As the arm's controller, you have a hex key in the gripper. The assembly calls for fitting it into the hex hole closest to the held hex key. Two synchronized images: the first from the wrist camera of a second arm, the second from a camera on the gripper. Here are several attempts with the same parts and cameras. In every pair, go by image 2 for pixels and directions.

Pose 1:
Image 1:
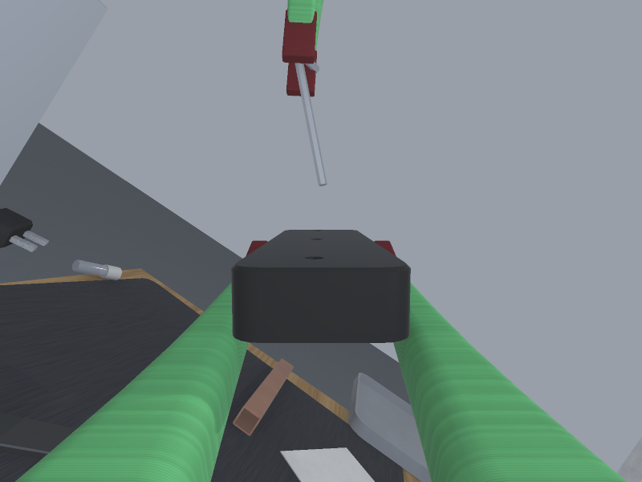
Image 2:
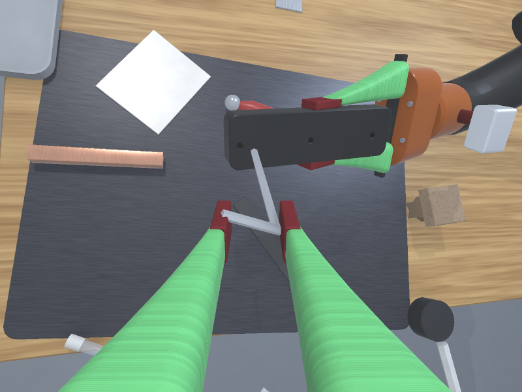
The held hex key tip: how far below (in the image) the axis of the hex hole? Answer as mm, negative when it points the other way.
-3

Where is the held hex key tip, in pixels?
(254, 151)

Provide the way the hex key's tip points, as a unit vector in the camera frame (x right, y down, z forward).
[-0.15, -0.58, 0.80]

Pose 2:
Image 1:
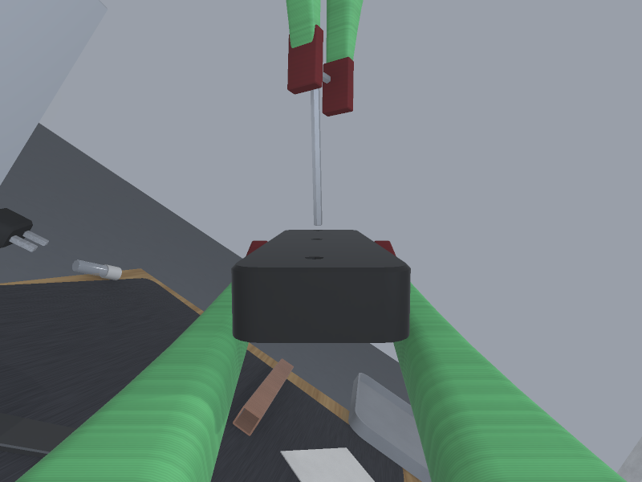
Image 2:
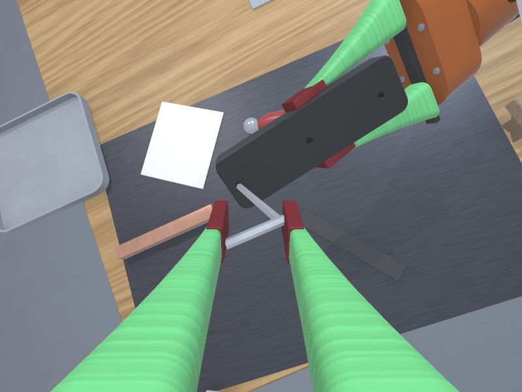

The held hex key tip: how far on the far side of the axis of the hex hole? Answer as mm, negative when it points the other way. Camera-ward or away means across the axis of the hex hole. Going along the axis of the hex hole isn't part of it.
0

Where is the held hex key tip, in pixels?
(239, 186)

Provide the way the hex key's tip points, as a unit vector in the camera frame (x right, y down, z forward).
[-0.30, -0.23, 0.92]

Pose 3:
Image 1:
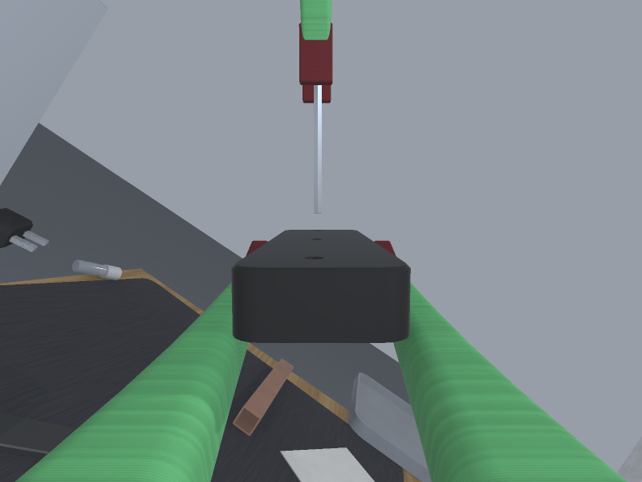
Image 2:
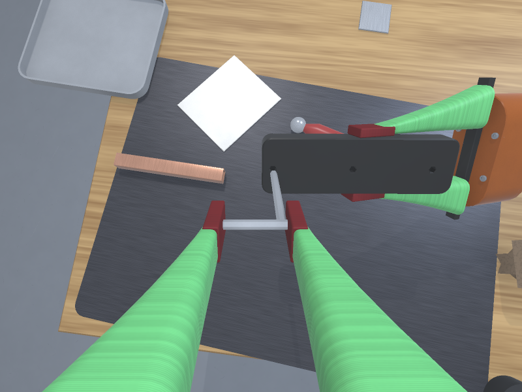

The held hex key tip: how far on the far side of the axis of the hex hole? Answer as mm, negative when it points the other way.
0

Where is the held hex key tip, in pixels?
(273, 173)

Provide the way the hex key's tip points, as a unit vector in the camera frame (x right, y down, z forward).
[-0.02, -0.37, 0.93]
